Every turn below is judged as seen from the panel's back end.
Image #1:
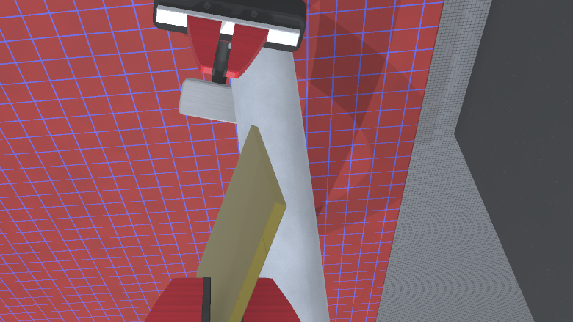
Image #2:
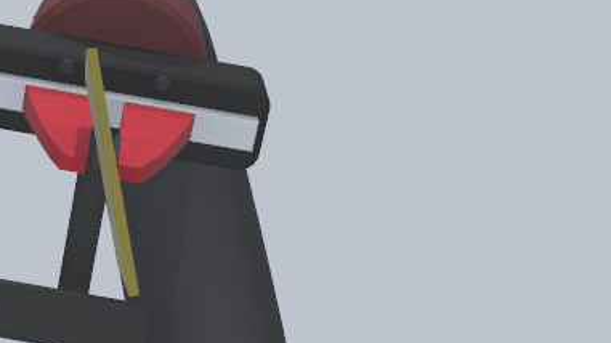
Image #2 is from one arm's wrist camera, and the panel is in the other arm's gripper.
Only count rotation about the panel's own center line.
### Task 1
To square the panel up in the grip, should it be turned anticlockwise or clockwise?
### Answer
Anticlockwise

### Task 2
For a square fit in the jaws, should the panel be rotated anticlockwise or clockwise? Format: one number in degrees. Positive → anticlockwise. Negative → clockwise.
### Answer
+20
